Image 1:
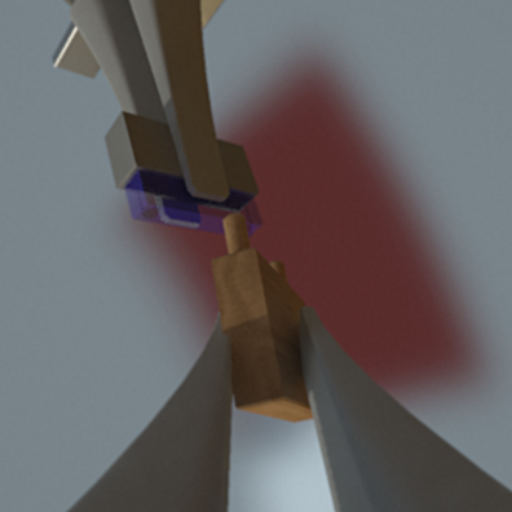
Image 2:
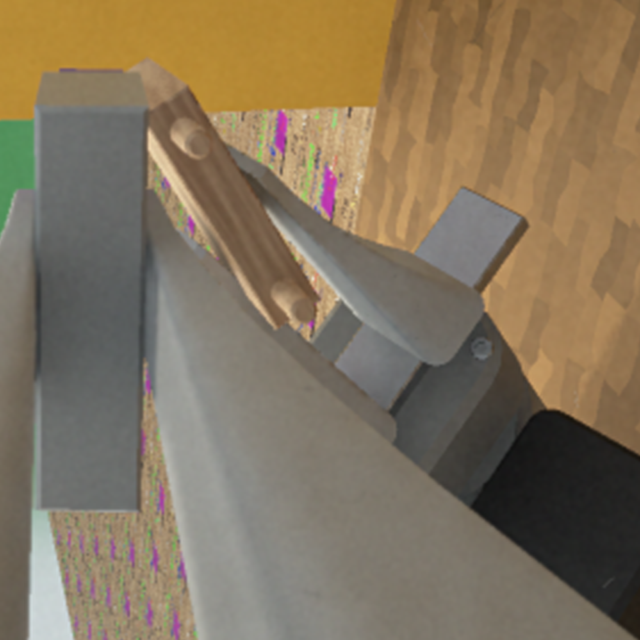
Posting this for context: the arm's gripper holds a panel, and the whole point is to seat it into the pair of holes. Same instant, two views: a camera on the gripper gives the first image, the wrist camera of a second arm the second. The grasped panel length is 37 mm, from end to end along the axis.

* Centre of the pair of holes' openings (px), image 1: [202, 222]
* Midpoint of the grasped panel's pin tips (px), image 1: [256, 242]
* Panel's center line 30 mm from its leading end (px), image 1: [282, 378]
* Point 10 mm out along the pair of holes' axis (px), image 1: [211, 253]
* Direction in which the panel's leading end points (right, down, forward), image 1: [-0.17, -0.93, 0.33]
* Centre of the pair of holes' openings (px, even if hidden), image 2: [89, 223]
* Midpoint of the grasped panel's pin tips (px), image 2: [253, 231]
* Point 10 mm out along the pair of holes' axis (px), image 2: [89, 199]
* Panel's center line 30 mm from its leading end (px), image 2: [197, 176]
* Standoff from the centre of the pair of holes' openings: 23.5 mm
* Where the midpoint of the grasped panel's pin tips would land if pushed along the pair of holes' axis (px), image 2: [282, 292]
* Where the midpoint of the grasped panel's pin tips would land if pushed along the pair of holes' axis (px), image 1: [227, 159]
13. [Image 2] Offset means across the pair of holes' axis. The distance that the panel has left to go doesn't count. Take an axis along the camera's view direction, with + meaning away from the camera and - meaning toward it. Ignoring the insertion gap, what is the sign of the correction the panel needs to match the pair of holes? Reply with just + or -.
-
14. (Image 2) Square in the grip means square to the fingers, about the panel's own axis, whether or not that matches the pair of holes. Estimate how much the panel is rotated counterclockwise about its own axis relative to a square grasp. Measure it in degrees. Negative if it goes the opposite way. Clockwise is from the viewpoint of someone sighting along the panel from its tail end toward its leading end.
18
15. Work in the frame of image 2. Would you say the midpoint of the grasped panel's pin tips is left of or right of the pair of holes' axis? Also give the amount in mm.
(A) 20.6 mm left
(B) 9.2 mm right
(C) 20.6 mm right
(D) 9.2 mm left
C
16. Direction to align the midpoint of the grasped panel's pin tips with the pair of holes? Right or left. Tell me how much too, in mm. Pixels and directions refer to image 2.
Left, 20.6 mm
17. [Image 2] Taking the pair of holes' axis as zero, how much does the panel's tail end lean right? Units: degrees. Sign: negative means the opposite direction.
-10
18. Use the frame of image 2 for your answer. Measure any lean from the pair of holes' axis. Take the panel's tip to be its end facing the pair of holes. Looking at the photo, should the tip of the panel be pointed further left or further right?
It should be pointed further left.
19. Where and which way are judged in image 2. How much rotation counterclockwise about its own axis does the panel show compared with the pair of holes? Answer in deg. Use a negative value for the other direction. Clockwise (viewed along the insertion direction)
-33
